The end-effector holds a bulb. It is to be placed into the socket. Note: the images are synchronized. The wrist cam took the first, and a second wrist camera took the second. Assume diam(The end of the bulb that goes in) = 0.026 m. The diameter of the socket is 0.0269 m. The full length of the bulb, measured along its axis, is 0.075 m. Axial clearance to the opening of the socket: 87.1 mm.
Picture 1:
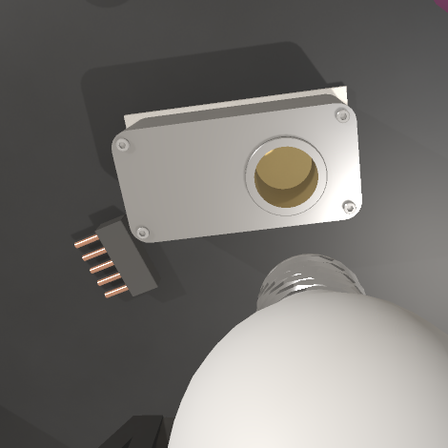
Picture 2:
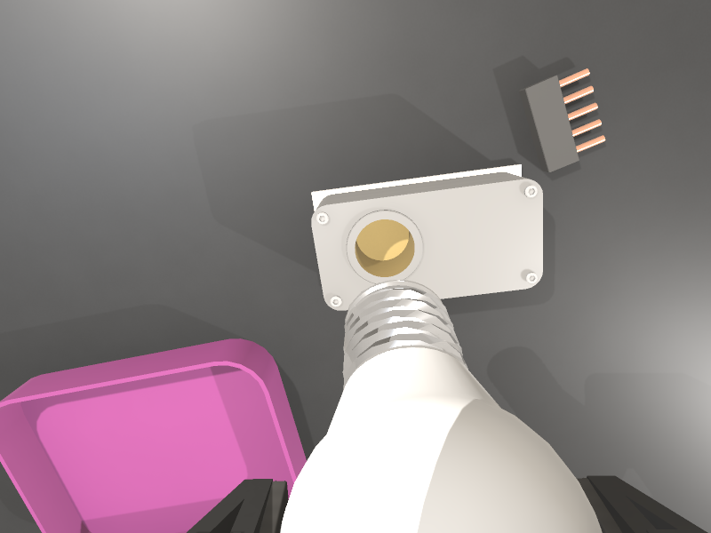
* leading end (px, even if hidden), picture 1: x=310, y=303
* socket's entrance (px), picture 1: x=286, y=177
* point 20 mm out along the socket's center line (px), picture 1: x=288, y=193
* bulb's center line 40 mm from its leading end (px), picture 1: x=327, y=402
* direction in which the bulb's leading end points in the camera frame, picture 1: [0.05, -0.13, 0.99]
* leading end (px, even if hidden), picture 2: x=395, y=321
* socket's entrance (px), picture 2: x=384, y=248
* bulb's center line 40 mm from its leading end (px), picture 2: x=420, y=463
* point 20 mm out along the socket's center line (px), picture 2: x=387, y=262
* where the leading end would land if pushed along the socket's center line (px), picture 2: x=381, y=237
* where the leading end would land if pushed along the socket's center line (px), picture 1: x=289, y=189
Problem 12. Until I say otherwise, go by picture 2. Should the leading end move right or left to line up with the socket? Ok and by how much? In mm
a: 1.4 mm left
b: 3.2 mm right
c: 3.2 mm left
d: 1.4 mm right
d
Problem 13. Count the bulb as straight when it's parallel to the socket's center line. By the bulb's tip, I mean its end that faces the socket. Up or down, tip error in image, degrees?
Up 10°
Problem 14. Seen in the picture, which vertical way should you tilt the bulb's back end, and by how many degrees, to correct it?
Up, 10°
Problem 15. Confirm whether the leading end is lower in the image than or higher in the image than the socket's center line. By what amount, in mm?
higher, 5.3 mm
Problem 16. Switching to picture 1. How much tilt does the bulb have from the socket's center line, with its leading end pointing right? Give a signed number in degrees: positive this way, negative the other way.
0
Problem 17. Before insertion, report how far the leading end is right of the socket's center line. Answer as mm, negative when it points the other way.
+0.4
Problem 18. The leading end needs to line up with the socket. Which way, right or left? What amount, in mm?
left, 0.4 mm
